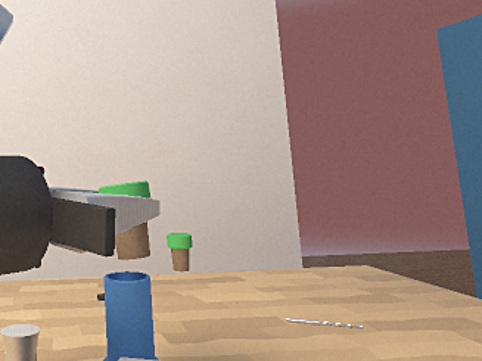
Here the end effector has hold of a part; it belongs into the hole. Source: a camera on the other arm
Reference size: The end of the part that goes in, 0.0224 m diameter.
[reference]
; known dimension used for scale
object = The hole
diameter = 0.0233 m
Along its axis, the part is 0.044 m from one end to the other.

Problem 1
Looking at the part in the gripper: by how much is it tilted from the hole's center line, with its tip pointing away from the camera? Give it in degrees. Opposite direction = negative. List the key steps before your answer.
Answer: If it were straight, the part would be seen about 80° from end-on
It's seen about 83° from end-on
Its upper end leans 83 - 80 = 3° further from the camera, so its tip points nearer to the camera
Final answer: -3
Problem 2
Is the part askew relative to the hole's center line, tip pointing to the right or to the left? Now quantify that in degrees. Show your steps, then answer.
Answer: Tip at (134, 257)
30 mm back along its center line: (126, 206)
If it were straight, that would be at (131, 206)
The difference has a component of 5.0 px to the left
At about 1.64 px/mm, that's 5.0 / 1.64 = 3.0 mm
Its upper end leans asin(3.0 / 30) = 6° that way, so its tip points to the right
Final answer: Right, 6°
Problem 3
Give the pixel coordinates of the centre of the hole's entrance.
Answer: (126, 276)
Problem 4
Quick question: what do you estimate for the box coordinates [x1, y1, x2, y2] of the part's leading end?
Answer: [118, 254, 150, 259]
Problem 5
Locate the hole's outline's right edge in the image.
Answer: (146, 276)
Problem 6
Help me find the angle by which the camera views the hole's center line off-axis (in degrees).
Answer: 78°
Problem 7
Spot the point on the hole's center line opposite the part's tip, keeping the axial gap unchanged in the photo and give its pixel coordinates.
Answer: (125, 258)
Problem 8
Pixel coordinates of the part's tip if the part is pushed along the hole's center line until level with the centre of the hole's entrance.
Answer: (135, 274)
